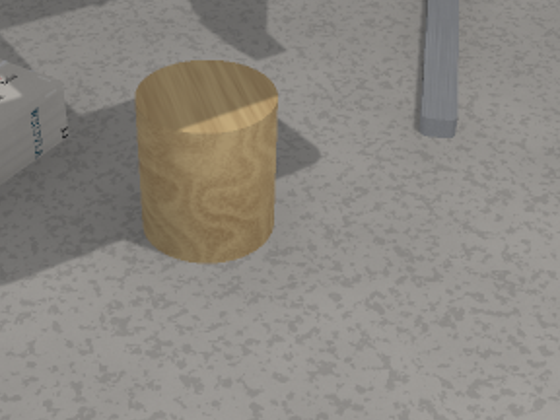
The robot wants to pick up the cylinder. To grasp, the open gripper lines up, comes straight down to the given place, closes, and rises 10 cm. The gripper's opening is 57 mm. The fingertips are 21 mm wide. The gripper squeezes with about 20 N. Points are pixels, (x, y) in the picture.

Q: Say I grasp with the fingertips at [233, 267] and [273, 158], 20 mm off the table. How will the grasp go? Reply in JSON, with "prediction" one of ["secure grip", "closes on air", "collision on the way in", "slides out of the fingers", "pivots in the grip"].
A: {"prediction": "collision on the way in"}
